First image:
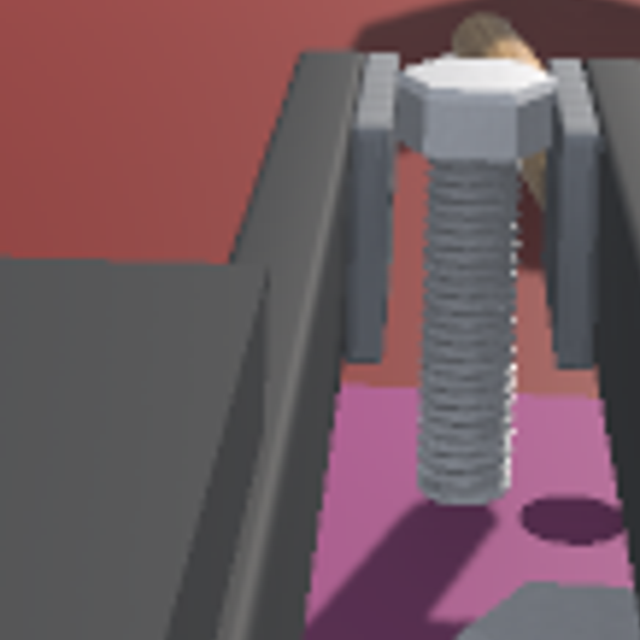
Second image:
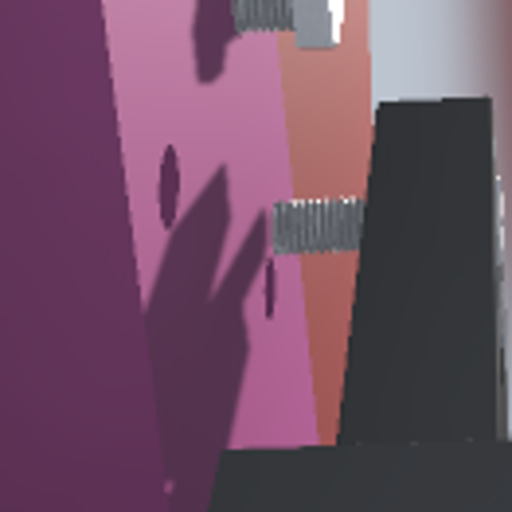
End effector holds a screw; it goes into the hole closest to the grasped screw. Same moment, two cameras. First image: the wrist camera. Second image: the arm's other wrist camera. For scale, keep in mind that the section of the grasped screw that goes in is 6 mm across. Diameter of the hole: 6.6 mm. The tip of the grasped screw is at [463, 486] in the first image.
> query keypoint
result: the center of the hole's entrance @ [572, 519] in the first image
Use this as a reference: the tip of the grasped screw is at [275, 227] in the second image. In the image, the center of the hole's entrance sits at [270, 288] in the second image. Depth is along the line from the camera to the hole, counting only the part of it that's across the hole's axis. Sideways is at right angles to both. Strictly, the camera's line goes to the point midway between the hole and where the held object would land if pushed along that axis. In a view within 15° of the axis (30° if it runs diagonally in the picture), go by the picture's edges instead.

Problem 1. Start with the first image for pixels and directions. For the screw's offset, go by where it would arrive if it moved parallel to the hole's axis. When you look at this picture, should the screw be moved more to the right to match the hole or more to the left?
right

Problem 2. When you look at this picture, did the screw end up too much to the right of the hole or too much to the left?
left
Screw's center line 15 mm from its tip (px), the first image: [471, 243]
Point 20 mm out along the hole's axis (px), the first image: [584, 191]
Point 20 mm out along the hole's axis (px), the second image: [447, 281]
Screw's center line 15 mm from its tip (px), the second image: [408, 222]
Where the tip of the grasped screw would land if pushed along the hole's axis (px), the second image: [266, 228]
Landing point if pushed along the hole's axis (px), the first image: [462, 504]
